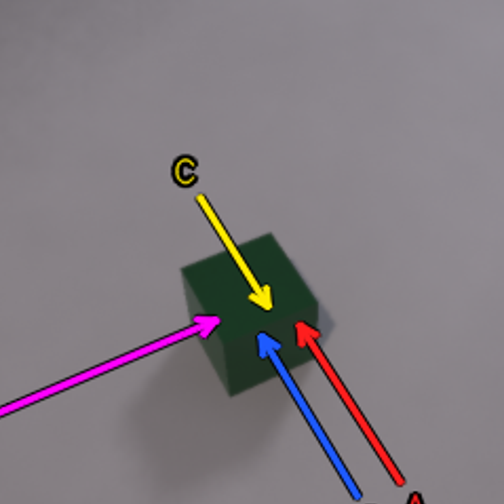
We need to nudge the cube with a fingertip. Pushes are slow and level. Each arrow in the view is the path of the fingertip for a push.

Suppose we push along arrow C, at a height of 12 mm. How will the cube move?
It slides, and turns clockwise by about 40° (seen from above).
